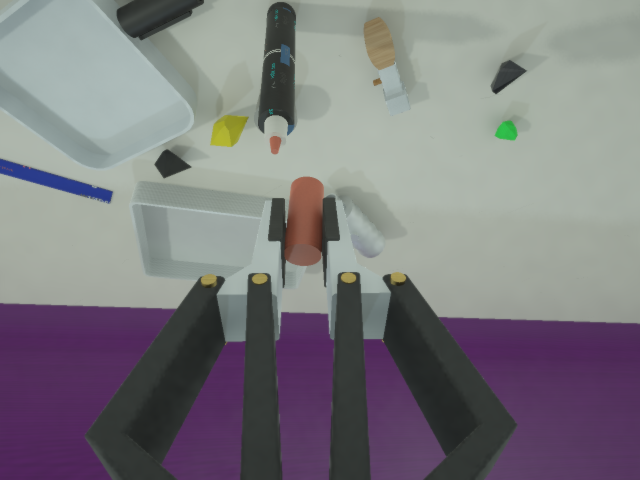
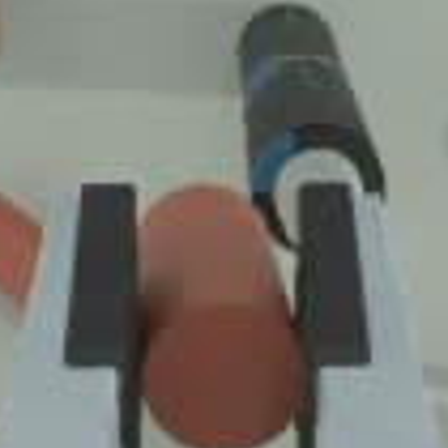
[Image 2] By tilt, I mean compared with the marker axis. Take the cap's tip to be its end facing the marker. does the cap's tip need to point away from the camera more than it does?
yes
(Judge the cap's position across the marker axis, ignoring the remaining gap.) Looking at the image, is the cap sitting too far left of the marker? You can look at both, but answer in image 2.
Yes
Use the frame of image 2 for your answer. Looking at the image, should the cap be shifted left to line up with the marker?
No
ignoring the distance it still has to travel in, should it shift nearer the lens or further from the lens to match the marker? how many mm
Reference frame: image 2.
further from the lens, 5.0 mm
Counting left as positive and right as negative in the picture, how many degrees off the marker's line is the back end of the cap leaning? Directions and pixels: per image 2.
-3°
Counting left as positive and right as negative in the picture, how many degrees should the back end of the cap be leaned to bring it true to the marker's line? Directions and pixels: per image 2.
3°
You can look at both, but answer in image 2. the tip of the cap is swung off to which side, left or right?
left
